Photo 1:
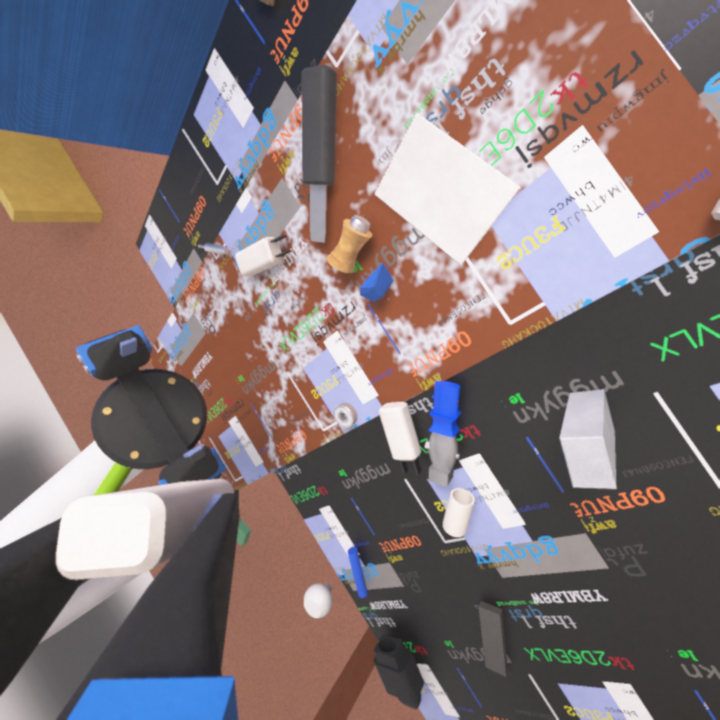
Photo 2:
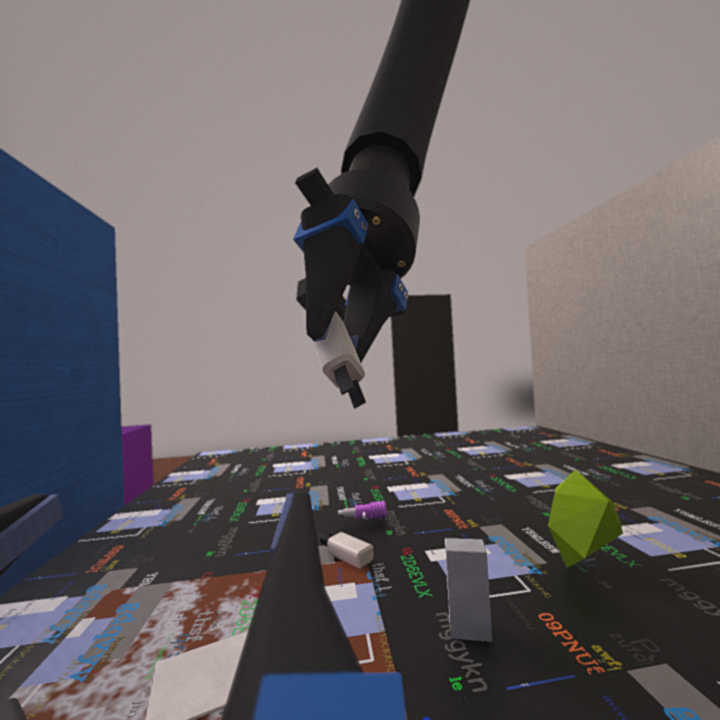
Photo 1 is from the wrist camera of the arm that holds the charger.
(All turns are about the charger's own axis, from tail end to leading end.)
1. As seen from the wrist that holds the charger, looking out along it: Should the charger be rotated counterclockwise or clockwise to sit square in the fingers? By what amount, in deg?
4.3 degrees clockwise
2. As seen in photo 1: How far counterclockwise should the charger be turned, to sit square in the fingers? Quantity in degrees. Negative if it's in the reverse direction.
-4.3
